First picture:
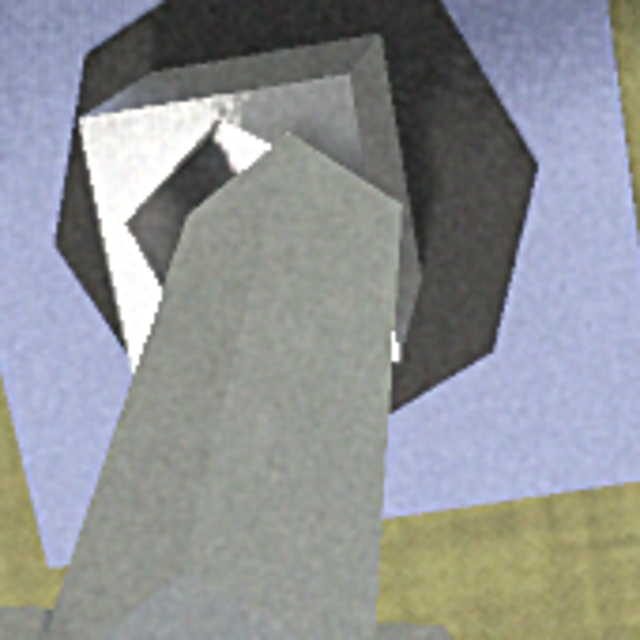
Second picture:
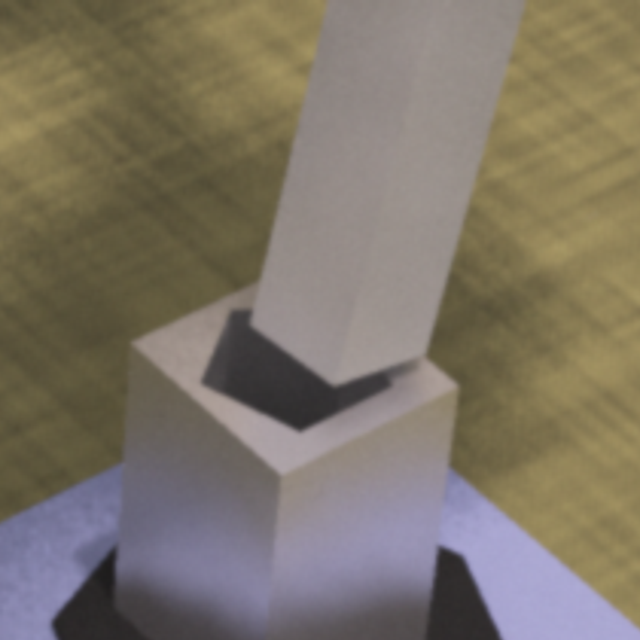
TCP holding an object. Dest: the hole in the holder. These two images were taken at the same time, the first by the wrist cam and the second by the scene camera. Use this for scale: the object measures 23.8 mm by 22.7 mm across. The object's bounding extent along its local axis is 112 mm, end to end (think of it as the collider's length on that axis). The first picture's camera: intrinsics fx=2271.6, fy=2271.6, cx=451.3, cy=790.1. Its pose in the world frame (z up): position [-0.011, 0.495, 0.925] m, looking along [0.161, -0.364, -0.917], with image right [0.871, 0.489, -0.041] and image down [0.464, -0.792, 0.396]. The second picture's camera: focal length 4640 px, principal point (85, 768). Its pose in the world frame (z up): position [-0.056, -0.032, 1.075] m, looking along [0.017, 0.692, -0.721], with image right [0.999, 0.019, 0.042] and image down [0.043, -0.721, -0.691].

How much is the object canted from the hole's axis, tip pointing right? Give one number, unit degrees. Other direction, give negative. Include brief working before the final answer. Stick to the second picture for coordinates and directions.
Tip at (339, 318)
50 mm back along its center line: (411, 44)
If it were straight, that would be at (371, 17)
The difference has a component of 41.9 px right
At about 7.95 px/mm, that's 41.9 / 7.95 = 5.3 mm
Its back end leans asin(5.3 / 50) = 6° that way, so its tip points left
Answer: -6

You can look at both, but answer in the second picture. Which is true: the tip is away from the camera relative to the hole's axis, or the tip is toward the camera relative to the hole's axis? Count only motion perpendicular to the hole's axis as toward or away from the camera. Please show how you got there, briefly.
The second picture: tip at (339, 318), hole at (294, 364)
The first picture: tip at (297, 244), hole at (241, 241)
Let g be the gap along the axis, d the offset away from the second picture's camera, and s the offset to the right in the second picture
s ≈ 5.4 mm
In the second picture it looks 6.6 mm out along the axis: 0.75 g + 0.66 d = 6.6
In the first picture it looks -3.5 mm out along the axis: 0.21 g - 0.98 d - 0.06 s = -3.5
Solving: g = 5.0 mm, d = 4.3 mm
Answer: Away

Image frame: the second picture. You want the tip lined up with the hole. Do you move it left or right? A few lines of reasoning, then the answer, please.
Tip at (339, 318), hole at (294, 364)
Gap along the axis ≈ 5.0 mm
Pushed straight in, it lands at (336, 347)
Its miss has a component of 40.2 px right
Scale that way ≈ 7.44 px/mm
Offset = 40.2 / 7.44 = 5.4 mm
Answer: Left

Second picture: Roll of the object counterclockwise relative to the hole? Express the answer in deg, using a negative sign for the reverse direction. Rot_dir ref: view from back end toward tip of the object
-7

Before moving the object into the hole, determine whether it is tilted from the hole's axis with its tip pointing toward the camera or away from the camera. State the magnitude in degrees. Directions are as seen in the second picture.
5 degrees away
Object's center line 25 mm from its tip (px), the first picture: (283, 318)
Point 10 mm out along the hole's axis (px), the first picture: (230, 257)
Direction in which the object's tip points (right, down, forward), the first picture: [0.00, -0.51, 0.86]
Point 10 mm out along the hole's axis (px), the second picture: (300, 307)
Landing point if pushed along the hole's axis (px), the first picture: (302, 236)

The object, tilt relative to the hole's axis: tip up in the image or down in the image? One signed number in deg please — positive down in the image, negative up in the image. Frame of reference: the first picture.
-7

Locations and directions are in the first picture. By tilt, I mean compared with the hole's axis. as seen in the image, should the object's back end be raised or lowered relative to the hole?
it should be raised.
